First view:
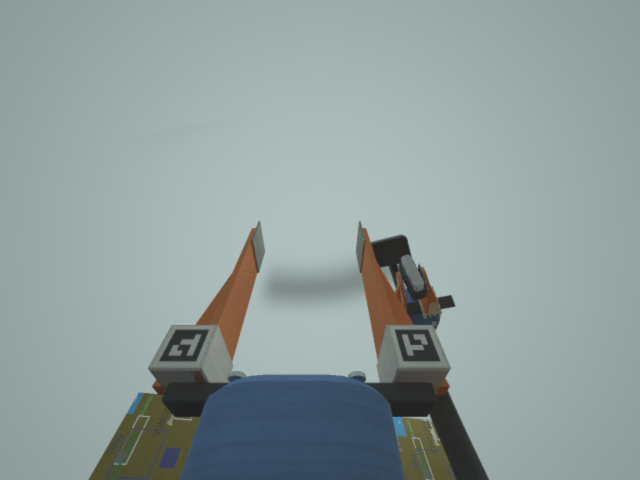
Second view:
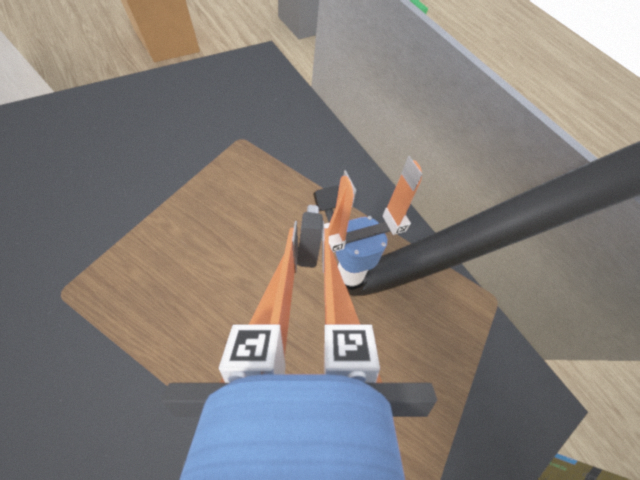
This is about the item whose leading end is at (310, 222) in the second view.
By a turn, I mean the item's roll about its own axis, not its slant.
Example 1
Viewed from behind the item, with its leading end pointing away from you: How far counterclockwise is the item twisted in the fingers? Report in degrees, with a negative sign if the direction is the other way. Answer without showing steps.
-8
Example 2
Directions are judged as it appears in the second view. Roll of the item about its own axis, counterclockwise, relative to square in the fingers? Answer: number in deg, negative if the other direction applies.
-8
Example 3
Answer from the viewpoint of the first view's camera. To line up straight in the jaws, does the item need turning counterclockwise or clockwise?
Clockwise
